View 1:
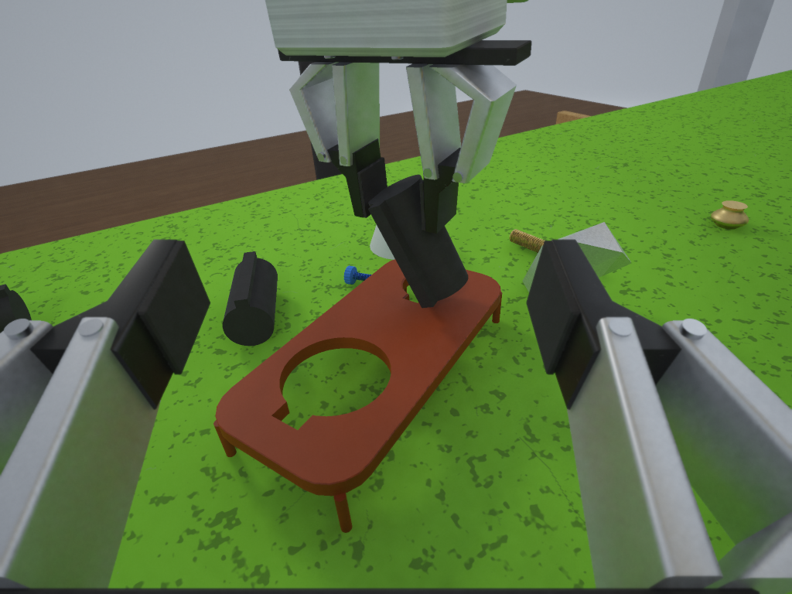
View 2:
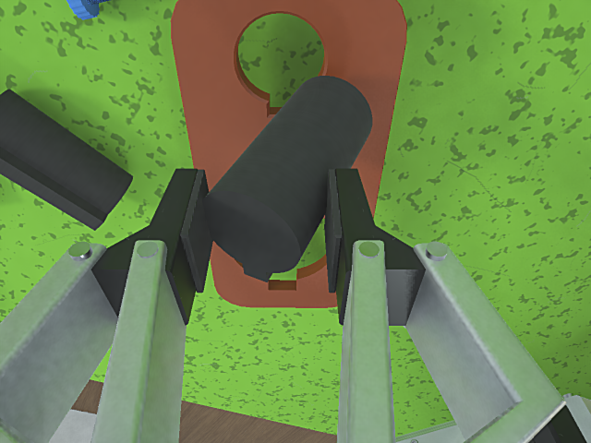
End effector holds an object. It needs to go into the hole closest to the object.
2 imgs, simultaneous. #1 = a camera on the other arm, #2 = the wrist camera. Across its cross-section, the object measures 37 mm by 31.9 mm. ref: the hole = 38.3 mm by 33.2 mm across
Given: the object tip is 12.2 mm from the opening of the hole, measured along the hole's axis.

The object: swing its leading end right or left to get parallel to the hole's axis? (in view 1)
left
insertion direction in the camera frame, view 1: [0.05, 0.83, 0.56]
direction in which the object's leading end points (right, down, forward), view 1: [0.45, 0.80, 0.39]
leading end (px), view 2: [331, 116]
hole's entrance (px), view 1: [428, 283]
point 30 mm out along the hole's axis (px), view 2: [278, 97]
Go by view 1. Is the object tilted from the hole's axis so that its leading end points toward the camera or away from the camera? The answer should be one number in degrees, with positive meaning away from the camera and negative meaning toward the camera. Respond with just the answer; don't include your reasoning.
-6
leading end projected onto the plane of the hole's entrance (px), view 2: [329, 101]
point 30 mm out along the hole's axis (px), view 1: [427, 242]
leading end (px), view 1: [443, 286]
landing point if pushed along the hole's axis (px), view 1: [443, 303]
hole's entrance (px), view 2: [280, 62]
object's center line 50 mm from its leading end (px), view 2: [271, 202]
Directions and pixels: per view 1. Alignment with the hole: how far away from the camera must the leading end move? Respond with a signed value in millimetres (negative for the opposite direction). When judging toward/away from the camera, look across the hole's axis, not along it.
23
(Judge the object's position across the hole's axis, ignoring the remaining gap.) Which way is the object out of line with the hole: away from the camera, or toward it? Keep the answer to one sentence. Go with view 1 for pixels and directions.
It is out of line toward the camera.
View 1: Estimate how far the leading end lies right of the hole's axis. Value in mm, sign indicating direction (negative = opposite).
10
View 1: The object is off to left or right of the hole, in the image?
Right
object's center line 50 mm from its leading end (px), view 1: [406, 212]
